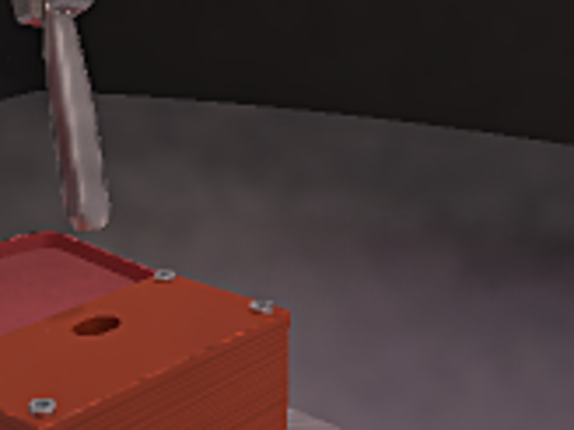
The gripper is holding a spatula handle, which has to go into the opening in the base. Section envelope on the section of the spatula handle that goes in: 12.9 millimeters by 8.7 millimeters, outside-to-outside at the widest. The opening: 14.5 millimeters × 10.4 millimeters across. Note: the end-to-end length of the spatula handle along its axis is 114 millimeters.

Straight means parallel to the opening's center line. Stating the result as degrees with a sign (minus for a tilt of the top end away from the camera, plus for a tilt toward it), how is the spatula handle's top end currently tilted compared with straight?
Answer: -18.4°
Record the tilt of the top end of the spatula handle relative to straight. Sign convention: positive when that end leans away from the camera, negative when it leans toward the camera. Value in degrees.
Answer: 18.4°
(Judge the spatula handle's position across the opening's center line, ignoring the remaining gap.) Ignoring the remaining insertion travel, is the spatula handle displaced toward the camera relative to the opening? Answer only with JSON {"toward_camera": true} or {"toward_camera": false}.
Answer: {"toward_camera": false}
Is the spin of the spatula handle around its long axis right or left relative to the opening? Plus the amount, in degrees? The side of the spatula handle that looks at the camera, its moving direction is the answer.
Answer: Hard to tell from this view: probably between 20.0° left and 14.0° right. A closer look or another angle would help.
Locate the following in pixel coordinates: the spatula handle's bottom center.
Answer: [91, 230]
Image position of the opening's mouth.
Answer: [96, 325]
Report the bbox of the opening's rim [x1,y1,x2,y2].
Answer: [71, 316, 121, 336]
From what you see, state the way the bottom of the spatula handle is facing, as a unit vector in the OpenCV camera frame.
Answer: [0.15, 0.98, 0.15]
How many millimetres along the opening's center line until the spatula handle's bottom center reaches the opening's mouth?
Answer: 24 mm
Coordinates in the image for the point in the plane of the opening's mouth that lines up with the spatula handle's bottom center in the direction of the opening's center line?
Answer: [96, 312]
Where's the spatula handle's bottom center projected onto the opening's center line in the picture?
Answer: [90, 240]
